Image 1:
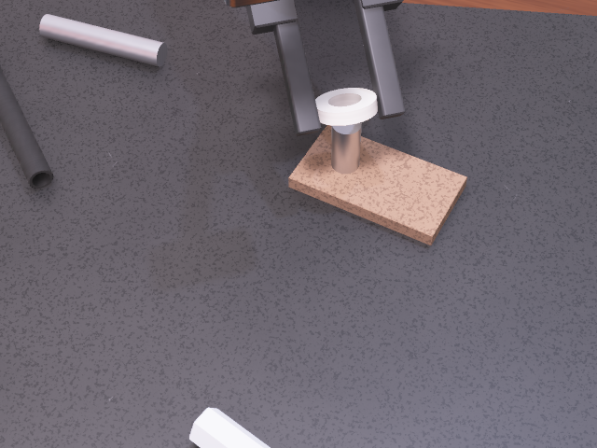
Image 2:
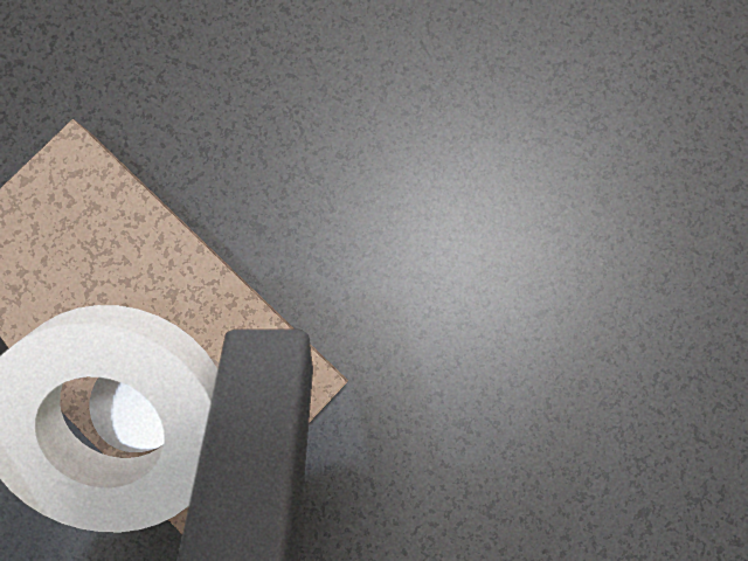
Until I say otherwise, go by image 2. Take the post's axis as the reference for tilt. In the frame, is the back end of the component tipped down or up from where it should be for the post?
down
